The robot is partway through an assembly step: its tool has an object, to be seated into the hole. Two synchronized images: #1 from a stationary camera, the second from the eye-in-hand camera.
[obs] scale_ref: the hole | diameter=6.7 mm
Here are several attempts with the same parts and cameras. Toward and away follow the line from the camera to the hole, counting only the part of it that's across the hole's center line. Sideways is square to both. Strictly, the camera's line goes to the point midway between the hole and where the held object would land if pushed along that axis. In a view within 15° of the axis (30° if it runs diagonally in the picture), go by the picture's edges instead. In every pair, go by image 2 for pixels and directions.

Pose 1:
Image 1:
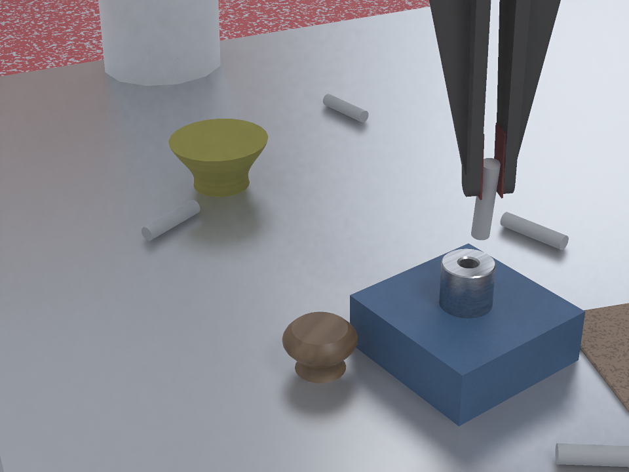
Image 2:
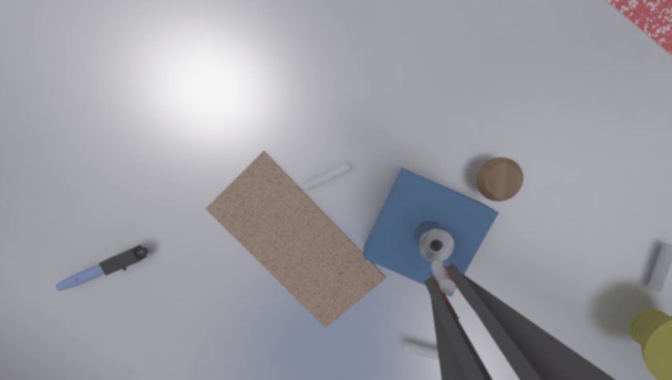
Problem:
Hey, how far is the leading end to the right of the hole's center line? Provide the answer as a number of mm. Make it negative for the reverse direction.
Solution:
-0.4
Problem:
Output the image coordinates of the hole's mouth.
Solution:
(436, 246)

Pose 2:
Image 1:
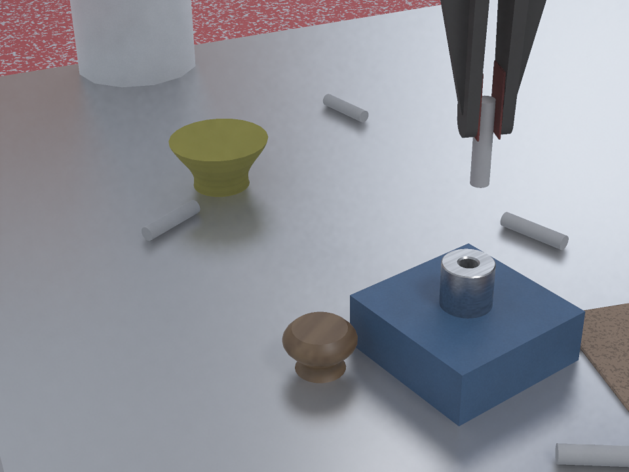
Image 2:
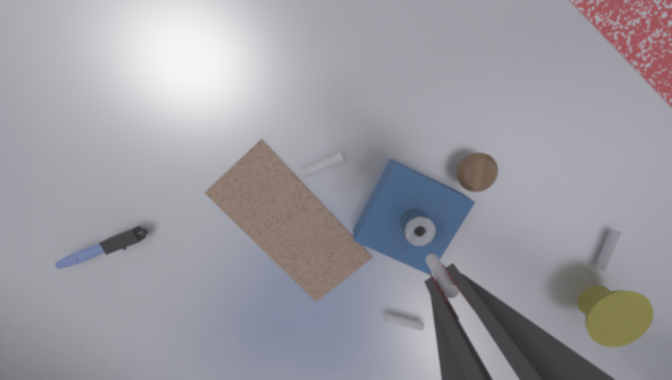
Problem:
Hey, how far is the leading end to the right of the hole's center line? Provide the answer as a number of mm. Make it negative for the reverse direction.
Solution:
-0.8
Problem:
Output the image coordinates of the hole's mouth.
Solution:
(420, 231)

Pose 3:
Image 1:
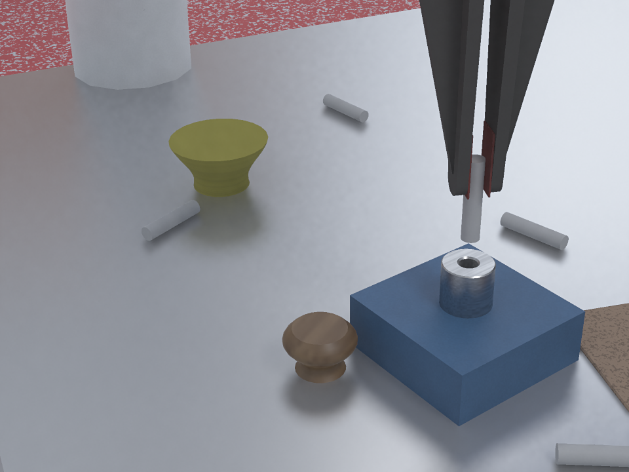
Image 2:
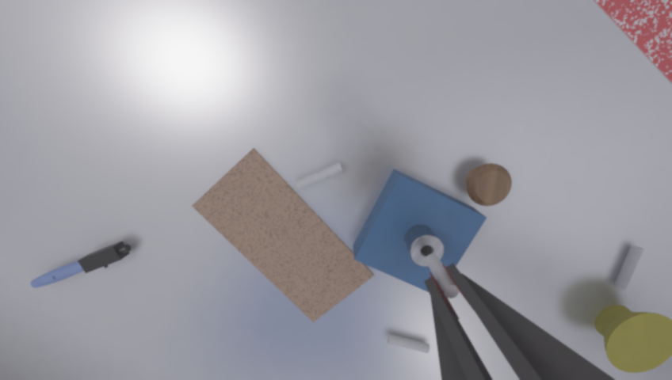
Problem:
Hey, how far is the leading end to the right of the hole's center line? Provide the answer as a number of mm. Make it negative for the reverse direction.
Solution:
0.0
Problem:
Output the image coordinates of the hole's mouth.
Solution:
(427, 251)

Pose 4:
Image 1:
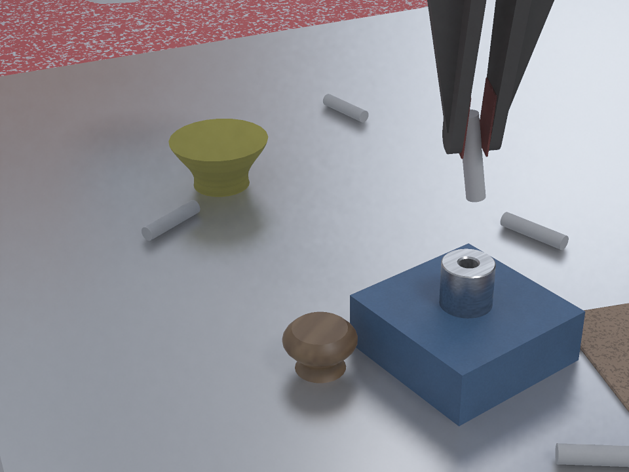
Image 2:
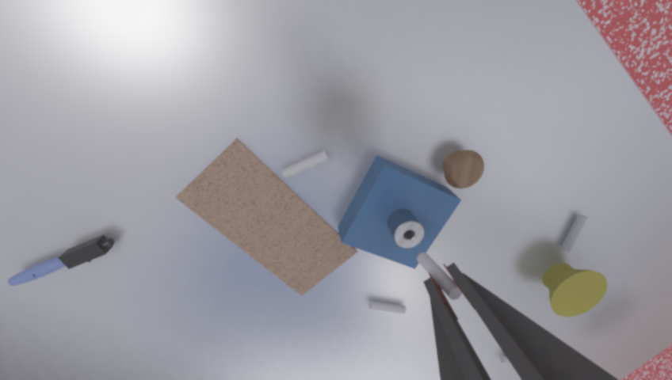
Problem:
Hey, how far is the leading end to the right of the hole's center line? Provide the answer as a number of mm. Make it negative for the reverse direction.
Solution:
0.0
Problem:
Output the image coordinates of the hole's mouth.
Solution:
(409, 235)
